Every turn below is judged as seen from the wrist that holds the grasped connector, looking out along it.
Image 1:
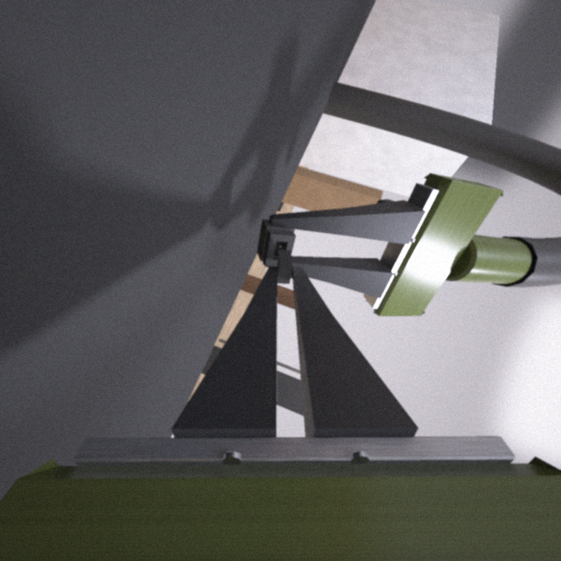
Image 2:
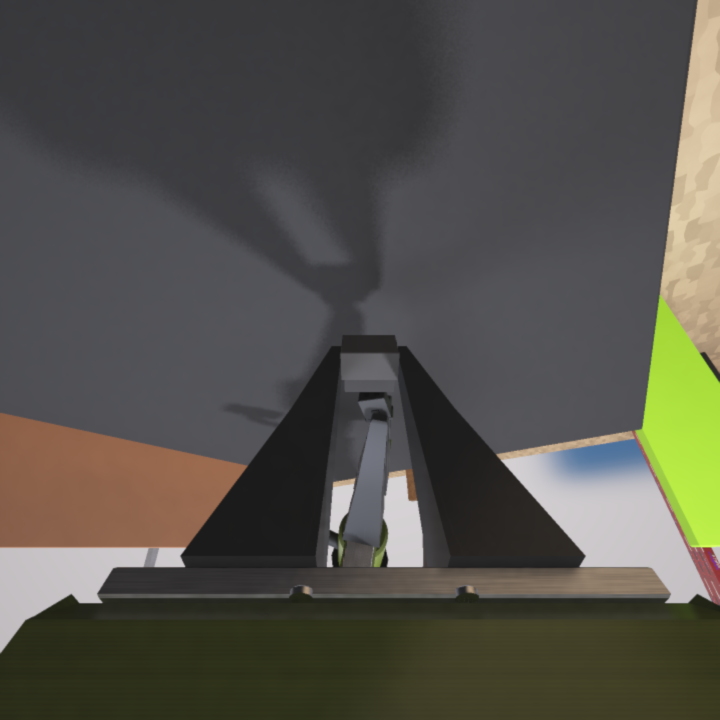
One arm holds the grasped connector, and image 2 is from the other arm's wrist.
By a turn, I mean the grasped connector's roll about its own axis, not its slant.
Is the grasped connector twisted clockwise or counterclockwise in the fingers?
Clockwise

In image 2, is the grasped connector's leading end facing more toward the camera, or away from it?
Toward
